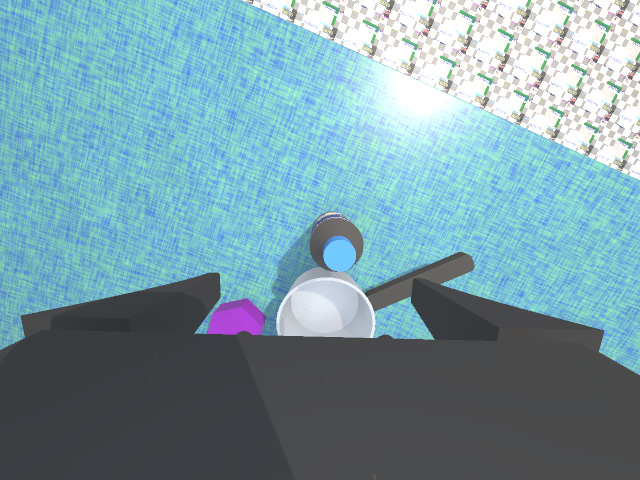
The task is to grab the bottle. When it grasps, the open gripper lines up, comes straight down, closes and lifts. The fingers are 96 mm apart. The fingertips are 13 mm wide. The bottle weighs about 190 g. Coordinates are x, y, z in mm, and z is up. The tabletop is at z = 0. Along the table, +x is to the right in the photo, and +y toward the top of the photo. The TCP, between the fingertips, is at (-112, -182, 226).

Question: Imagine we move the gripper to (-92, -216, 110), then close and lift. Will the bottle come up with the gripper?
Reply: No
